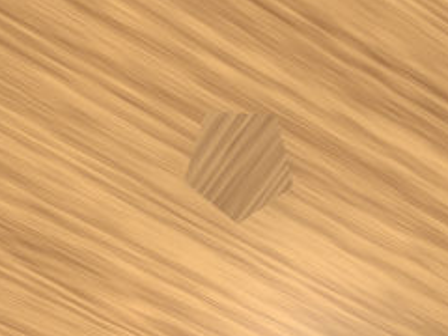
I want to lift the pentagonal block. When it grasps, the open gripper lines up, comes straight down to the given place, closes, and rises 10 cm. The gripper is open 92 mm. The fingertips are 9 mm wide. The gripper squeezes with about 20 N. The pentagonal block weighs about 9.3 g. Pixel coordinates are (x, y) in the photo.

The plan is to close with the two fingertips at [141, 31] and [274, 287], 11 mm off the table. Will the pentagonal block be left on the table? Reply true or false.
false
